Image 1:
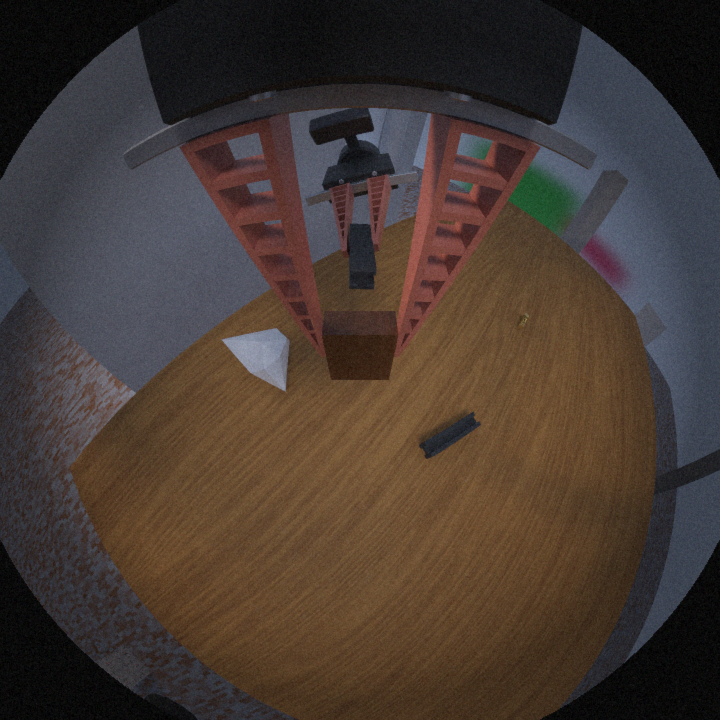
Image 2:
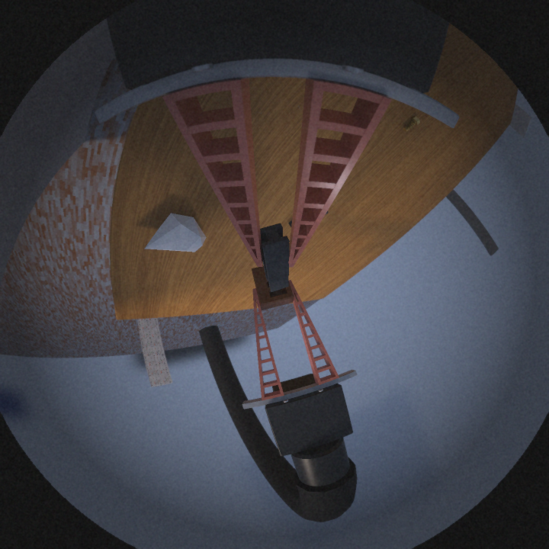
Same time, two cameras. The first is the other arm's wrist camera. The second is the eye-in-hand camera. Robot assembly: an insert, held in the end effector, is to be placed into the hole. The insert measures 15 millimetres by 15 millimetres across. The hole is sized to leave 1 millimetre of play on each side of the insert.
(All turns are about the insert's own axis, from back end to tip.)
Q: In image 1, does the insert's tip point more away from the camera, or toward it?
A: toward
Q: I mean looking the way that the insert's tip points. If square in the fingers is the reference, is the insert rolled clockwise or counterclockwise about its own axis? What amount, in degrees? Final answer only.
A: 19 degrees counterclockwise
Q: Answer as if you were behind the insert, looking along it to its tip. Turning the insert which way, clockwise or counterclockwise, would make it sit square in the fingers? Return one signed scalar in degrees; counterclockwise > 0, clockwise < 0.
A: -19
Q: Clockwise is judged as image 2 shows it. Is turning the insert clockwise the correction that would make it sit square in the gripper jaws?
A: yes
